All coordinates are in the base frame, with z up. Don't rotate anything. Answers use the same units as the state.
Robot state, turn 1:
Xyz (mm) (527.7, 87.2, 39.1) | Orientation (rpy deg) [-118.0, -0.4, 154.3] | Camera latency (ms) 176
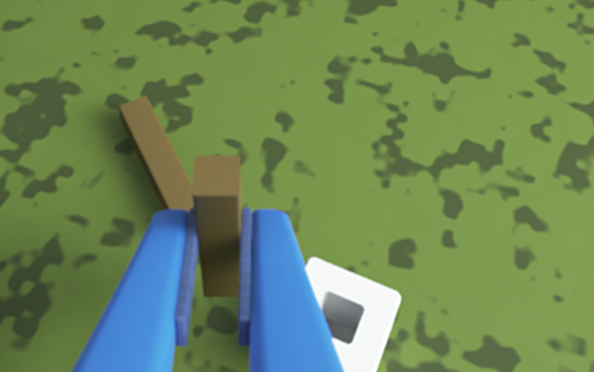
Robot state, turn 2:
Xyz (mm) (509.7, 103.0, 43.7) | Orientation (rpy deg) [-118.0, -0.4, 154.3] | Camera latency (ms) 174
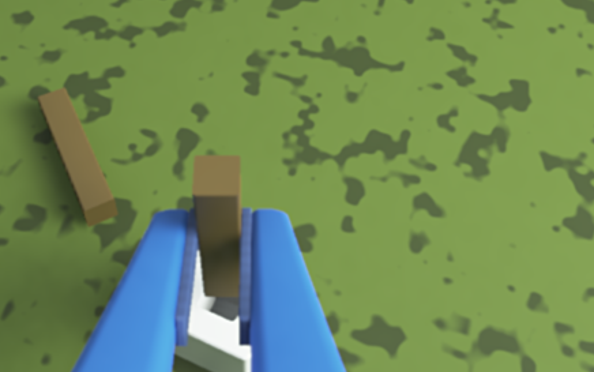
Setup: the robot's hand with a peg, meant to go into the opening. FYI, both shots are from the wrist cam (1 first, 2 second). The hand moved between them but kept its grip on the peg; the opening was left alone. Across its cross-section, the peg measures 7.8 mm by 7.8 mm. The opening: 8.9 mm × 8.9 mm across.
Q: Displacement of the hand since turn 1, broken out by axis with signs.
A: (-18.0, 15.8, 4.6)

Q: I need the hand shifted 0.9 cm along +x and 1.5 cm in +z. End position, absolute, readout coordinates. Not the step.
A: (518.7, 103.0, 58.7)
